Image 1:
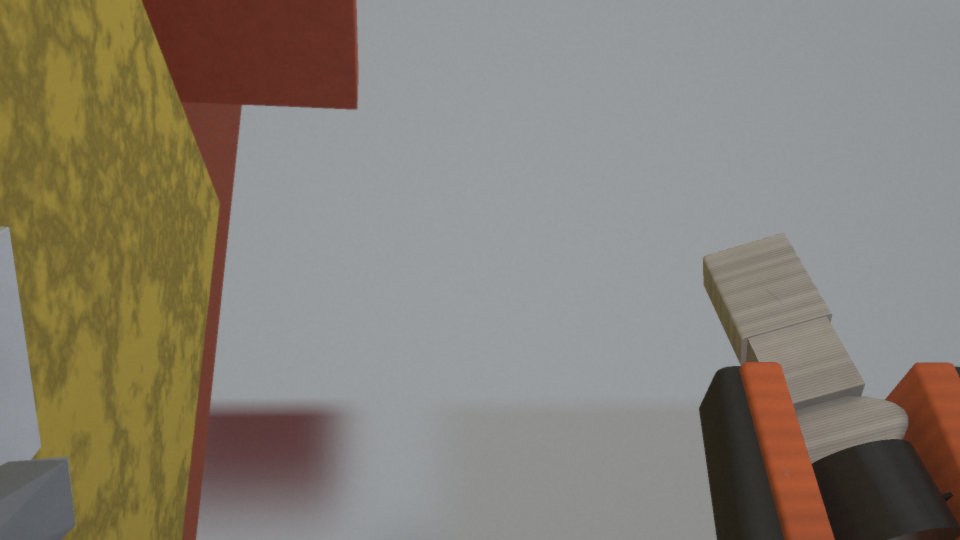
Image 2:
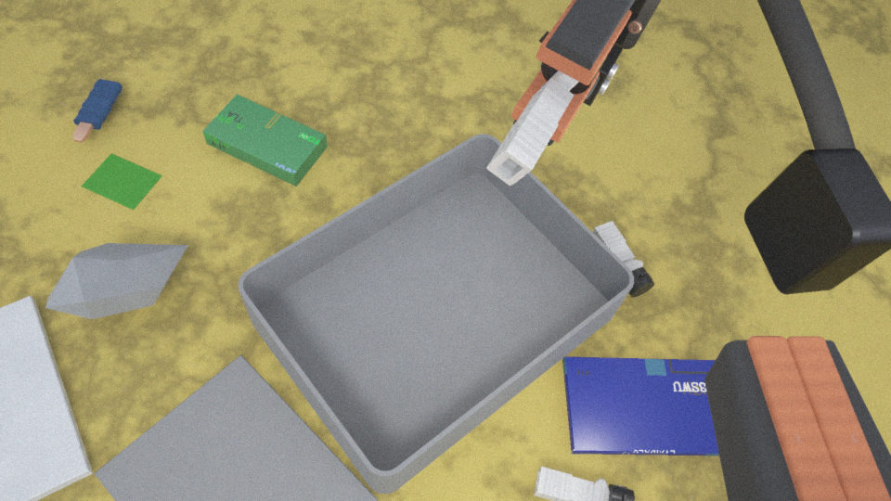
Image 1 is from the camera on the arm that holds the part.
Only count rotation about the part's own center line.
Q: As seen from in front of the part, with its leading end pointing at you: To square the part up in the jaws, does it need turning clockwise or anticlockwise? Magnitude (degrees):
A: 15 deg anticlockwise
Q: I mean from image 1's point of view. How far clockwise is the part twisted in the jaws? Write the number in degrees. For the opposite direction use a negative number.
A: -15
